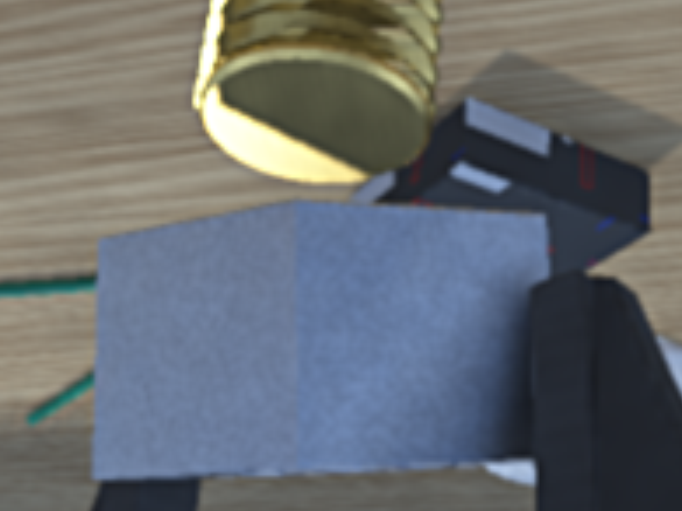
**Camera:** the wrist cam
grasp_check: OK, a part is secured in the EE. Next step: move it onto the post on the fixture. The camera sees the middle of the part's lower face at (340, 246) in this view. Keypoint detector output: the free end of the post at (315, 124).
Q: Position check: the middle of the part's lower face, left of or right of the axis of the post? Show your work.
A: Leading end at (340, 246), post at (315, 124)
Gap along the axis ≈ 13.5 mm
Pushed straight on, it lands at (353, 127)
Its miss has a component of 38.2 px right
Scale that way ≈ 10.19 px/mm
Offset = 38.2 / 10.19 = 3.7 mm
Answer: Right
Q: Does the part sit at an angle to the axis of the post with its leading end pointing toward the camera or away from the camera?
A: Toward
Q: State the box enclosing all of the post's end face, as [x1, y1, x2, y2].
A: [205, 59, 425, 181]
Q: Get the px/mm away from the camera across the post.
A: 5.6
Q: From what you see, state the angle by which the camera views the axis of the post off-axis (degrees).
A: 57°
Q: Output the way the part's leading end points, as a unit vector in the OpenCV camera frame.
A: [-0.04, -0.97, 0.22]
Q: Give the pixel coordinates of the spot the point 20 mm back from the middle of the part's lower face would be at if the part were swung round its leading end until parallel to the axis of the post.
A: (318, 452)
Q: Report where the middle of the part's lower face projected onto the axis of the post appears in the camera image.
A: (300, 244)
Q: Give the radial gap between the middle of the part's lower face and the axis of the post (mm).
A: 3.8 mm
